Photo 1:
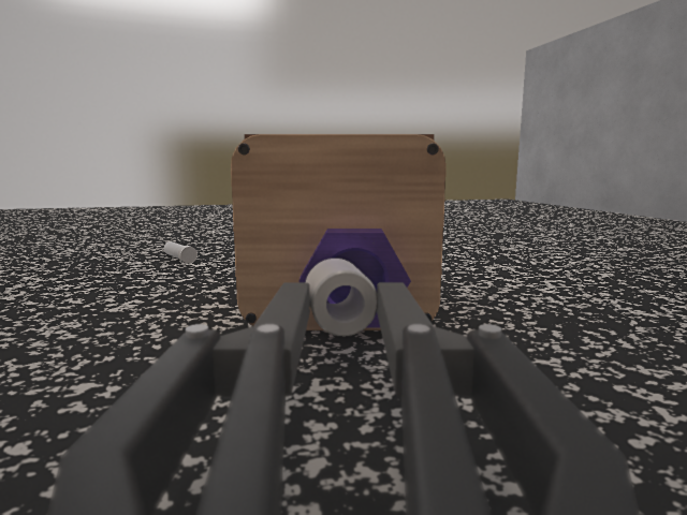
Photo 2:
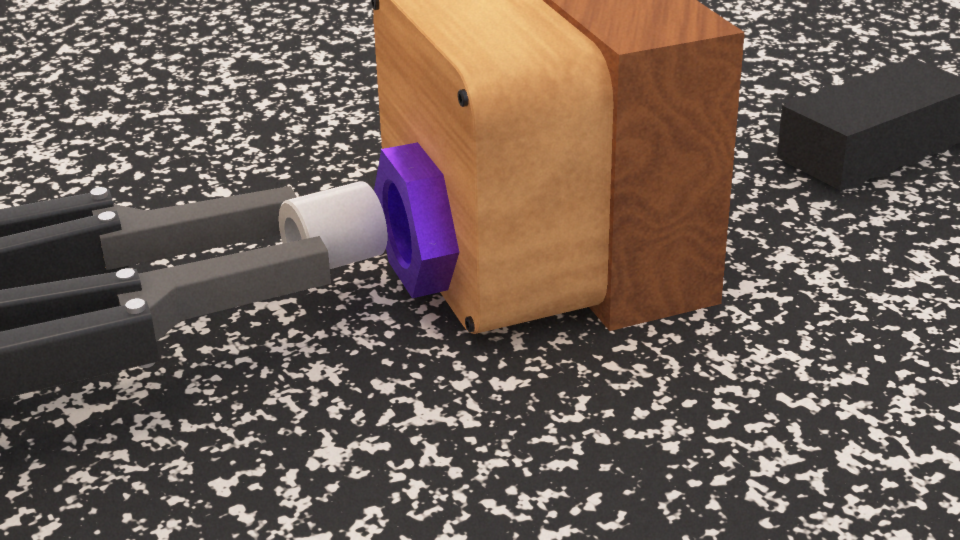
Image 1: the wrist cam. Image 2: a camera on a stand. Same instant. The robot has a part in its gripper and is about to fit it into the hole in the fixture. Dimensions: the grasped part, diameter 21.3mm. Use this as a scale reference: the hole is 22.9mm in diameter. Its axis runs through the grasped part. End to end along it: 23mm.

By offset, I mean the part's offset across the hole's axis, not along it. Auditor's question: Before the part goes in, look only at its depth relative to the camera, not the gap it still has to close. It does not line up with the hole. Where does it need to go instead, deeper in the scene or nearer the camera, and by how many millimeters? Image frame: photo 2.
Nearer the camera, 7.0 mm
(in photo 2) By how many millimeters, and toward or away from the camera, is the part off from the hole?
7.0 mm away from the camera.
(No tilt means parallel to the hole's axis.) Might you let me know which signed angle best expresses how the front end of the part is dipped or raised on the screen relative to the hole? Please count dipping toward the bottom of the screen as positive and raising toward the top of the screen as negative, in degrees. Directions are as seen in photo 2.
-3°
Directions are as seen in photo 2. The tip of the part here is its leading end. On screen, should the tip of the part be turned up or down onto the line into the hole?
down
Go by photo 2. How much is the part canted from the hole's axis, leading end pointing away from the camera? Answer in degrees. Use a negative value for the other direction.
+9
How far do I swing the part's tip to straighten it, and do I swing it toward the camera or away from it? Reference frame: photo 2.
9°, toward the camera
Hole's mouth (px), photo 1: (354, 281)
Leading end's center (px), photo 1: (334, 287)
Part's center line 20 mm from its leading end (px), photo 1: (343, 301)
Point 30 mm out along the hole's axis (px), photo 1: (357, 305)
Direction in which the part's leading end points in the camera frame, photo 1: [-0.17, -0.16, 0.97]
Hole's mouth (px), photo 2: (396, 224)
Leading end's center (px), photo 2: (369, 218)
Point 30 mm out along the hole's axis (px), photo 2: (290, 246)
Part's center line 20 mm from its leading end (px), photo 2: (304, 236)
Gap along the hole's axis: 5.5 mm
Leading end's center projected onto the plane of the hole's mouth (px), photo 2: (388, 214)
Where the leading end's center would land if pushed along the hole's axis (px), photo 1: (334, 283)
